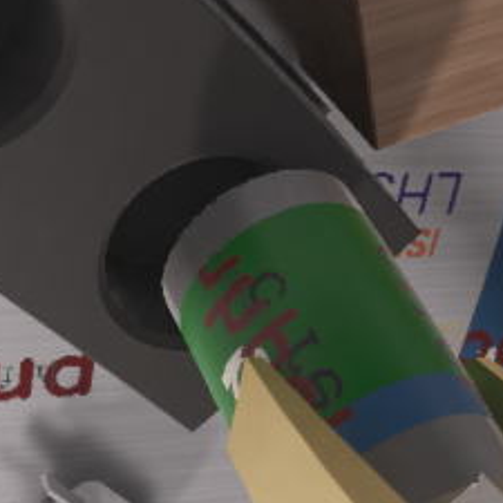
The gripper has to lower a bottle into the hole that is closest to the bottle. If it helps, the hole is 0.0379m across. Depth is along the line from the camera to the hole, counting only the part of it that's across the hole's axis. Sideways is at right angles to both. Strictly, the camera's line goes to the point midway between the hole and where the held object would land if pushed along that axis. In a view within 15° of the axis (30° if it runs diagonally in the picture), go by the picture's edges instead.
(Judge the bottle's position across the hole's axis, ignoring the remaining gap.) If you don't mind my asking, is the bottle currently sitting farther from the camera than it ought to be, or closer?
closer
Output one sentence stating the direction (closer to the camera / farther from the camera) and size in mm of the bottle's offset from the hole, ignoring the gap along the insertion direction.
The bottle is 2.8 mm closer to the camera.
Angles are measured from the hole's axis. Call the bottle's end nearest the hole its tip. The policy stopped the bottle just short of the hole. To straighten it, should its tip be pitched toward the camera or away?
Its tip should be pitched away from the camera.
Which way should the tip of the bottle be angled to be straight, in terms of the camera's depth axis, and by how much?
Away from the camera, 15°
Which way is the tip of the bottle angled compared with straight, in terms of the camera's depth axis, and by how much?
Toward the camera, 15°
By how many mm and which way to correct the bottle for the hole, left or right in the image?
8.1 mm left
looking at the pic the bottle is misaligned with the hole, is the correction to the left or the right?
to the left
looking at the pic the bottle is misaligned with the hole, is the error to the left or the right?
to the right
